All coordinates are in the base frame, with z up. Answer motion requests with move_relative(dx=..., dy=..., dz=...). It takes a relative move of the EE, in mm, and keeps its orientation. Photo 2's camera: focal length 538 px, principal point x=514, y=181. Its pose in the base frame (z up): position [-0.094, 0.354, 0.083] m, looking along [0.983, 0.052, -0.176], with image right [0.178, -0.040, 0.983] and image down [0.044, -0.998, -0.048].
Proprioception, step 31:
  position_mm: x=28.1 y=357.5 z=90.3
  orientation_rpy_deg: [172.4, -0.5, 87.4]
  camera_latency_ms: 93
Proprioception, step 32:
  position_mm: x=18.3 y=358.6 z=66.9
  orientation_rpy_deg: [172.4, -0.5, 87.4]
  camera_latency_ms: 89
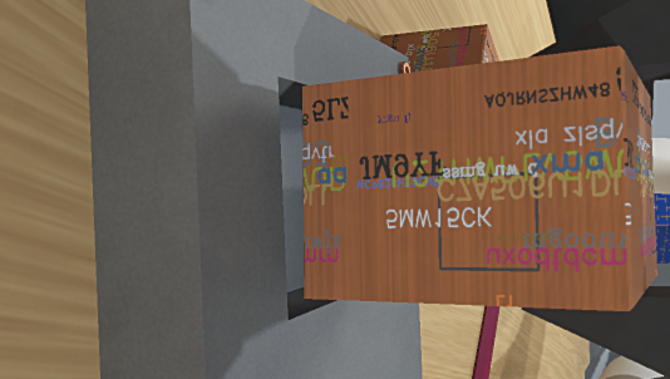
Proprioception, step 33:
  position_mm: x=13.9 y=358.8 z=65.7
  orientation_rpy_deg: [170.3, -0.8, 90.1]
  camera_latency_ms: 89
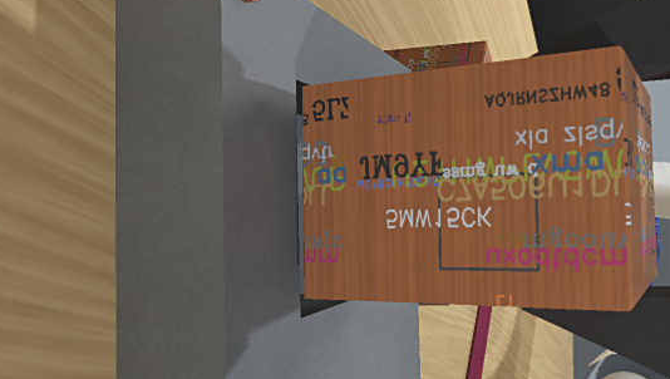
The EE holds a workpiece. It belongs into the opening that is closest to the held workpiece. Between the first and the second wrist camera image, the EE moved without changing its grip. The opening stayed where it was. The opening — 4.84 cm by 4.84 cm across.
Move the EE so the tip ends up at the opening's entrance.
move_relative(dx=9.2, dy=-0.9, dz=-7.3)

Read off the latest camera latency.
89 ms
